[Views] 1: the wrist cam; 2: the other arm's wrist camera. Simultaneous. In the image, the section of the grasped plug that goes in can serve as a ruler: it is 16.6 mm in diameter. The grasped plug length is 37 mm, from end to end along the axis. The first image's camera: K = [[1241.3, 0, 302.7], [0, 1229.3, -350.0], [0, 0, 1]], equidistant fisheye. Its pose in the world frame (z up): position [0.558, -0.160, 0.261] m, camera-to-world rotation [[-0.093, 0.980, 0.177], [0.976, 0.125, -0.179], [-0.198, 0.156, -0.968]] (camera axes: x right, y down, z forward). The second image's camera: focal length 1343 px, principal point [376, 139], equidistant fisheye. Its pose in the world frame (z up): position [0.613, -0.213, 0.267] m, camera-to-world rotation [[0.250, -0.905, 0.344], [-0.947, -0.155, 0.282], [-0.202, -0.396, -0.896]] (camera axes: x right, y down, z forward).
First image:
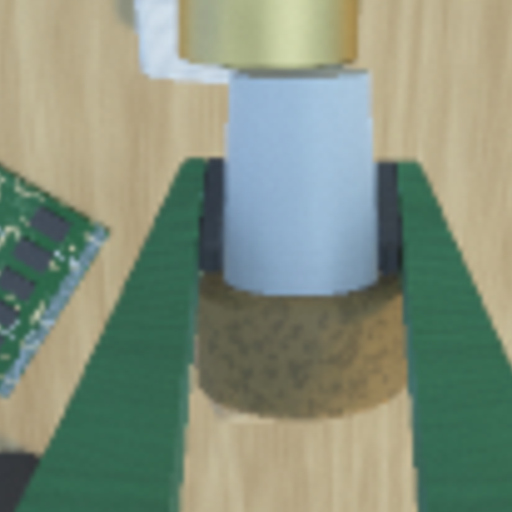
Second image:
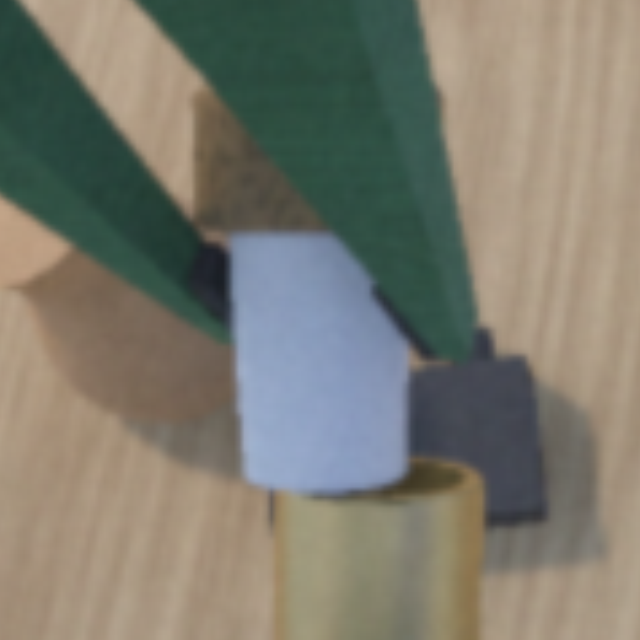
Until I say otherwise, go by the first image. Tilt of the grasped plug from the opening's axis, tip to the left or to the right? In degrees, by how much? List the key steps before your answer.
Tip at [298, 72]
30 mm back along its center line: [302, 332]
If it were straight, that would be at [297, 330]
The difference has a component of 4.8 px to the right
At about 9.16 px/mm, that's 4.8 / 9.16 = 0.5 mm
Its rear end leans asin(0.5 / 30) = 1° that way, so its tip points to the left
Final answer: left, 1°

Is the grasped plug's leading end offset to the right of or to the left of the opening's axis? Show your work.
Tip at [298, 72], opening at [267, 59]
Gap along the axis ≈ 0.9 mm
Pushed straight in, it lands at [299, 64]
Its miss has a component of 31.6 px to the right
Scale that way ≈ 9.13 px/mm
Offset = 31.6 / 9.13 = 3.5 mm
Final answer: right

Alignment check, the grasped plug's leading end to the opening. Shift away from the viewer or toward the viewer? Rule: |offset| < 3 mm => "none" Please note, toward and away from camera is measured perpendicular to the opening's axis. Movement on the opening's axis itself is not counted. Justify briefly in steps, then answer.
The first image: tip at [298, 72], opening at [267, 59]
The second image: tip at [325, 472], opening at [379, 476]
Let g be the gap along the axis, d the offset away from the first image's camera, and s the offset to the right in the first image
s ≈ 3.5 mm
In the first image it looks 1.4 mm out along the axis: 0.99 g - 0.11 d = 1.4
In the second image it looks -5.1 mm across the axis (right is positive): 0.43 d - 0.9 s = -5.1
Solving: g = 0.9 mm, d = -4.5 mm
Final answer: away

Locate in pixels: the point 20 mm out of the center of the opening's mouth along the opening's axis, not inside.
[266, 229]

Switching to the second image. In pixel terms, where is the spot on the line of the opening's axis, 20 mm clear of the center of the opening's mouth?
[381, 270]

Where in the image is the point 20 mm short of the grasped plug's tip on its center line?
[320, 262]

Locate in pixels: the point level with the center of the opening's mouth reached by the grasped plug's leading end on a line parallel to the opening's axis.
[324, 481]
